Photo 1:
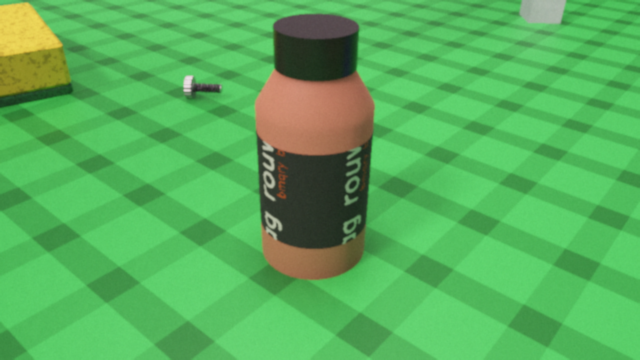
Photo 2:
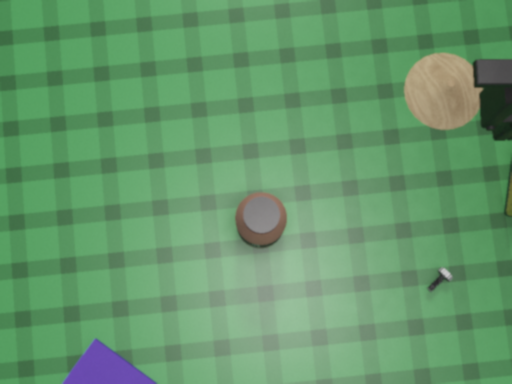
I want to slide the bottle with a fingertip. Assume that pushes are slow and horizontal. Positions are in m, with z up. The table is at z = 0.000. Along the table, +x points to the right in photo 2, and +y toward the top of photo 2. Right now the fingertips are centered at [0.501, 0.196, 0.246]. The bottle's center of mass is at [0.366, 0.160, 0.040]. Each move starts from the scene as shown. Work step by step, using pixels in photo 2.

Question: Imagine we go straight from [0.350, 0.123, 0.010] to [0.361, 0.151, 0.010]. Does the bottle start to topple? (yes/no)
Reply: Center of mass: [260, 220]
Path: [242, 266] to [255, 234]
The push is 0.010 m up, and the edge of the base is 0.021 m past the center of mass.
Tipping takes table friction over about 2.1, and most tables have less.
Answer: no

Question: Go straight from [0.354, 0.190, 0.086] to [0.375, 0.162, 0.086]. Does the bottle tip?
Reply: Center of mass: [260, 220]
Path: [246, 177] to [274, 212]
The push is 0.086 m up, and the edge of the base is 0.021 m past the center of mass.
Tipping takes table friction over about 0.2, and most tables have more.
Answer: Yes
